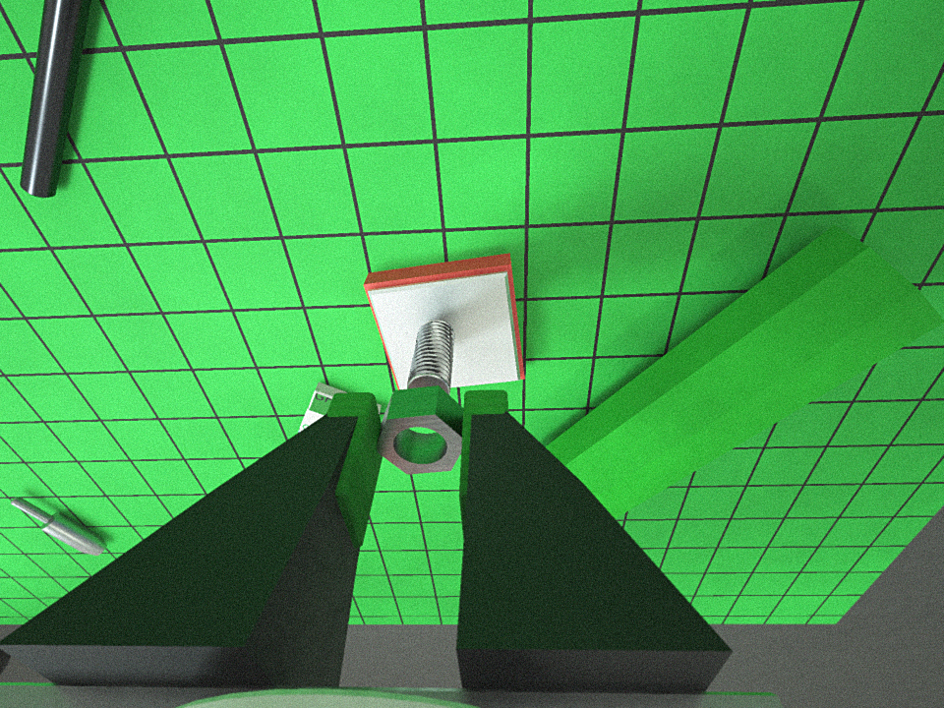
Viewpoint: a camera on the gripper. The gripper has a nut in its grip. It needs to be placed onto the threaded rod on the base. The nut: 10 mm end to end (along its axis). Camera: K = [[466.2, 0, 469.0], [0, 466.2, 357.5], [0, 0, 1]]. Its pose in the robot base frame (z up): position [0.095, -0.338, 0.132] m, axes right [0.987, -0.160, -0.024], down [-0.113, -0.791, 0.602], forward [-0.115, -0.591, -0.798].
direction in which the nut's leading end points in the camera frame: [0.03, -0.60, 0.80]
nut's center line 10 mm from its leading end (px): [420, 445]
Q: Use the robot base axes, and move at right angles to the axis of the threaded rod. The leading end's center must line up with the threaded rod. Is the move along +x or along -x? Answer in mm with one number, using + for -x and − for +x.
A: 0
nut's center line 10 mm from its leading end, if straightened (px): [420, 445]
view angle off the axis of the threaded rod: 42°
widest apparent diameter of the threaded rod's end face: 43 px
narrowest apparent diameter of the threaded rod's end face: 32 px
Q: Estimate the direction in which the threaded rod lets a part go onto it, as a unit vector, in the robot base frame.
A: [0.00, 0.00, -1.00]
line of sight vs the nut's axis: 45°
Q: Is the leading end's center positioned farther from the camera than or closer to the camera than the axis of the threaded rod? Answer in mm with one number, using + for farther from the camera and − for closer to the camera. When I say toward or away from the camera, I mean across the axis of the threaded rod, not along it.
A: 0
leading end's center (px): [424, 415]
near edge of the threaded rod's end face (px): [430, 375]
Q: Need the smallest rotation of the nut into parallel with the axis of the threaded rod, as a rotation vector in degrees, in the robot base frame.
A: [0, 0, 0]
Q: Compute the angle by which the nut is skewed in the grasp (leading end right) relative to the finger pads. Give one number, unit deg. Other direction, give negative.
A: 0
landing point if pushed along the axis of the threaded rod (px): [428, 391]
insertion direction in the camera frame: [0.02, -0.60, 0.80]
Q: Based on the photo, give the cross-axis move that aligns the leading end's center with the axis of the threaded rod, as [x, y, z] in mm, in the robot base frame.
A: [0.0, 0.0, 0.0]
